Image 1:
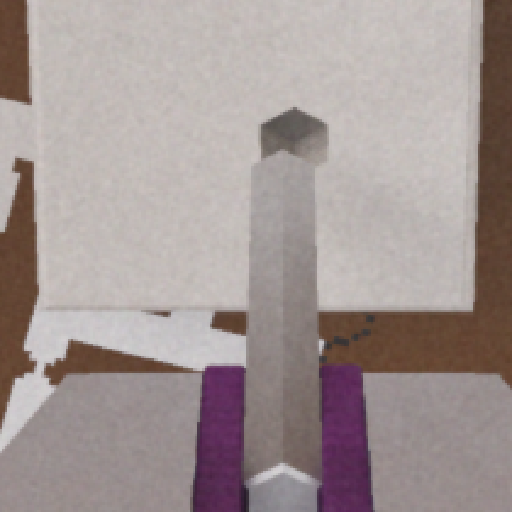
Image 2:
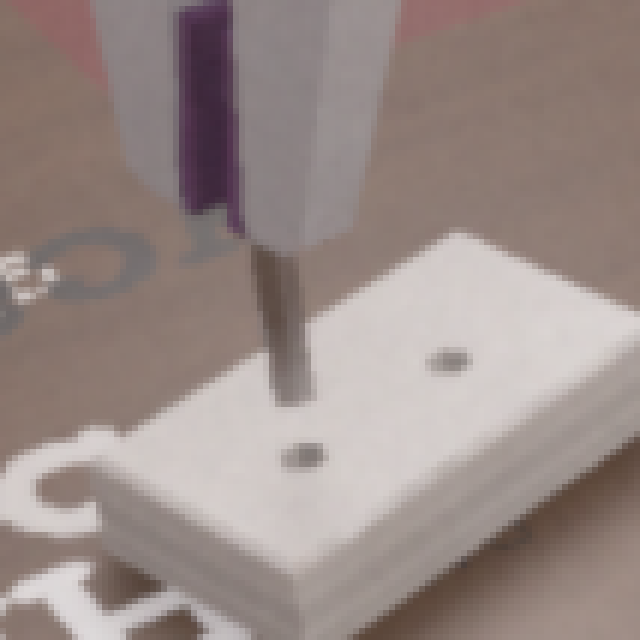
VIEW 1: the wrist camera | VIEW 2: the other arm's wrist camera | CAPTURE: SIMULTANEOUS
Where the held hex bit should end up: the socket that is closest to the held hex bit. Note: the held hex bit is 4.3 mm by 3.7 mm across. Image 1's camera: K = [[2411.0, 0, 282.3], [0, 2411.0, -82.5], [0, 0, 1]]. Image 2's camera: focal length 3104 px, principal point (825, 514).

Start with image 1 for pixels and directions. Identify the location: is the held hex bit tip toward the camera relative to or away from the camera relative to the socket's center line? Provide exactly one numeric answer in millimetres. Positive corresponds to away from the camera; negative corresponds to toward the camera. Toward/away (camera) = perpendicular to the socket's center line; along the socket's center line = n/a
-0.4
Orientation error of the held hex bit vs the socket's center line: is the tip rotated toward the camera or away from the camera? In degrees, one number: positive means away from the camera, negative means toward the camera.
0
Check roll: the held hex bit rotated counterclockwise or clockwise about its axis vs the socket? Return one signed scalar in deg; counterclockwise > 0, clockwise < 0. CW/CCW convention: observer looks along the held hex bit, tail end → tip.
0
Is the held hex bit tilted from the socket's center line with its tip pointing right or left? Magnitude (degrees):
0°
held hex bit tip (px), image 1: (282, 180)
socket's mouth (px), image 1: (294, 142)
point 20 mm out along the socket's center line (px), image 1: (296, 300)
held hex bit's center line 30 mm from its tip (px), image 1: (282, 458)
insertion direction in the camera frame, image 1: [0.00, -0.34, 0.94]
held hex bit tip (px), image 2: (293, 397)
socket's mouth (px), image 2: (303, 456)
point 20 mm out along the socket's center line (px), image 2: (277, 275)
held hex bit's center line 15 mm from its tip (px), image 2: (273, 259)
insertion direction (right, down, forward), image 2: [0.01, 0.79, 0.61]
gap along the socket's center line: 6.2 mm
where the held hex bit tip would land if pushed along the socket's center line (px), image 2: (301, 451)
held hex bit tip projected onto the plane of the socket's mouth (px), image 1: (282, 136)
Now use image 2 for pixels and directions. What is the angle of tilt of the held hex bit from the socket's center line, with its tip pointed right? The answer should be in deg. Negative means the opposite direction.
0
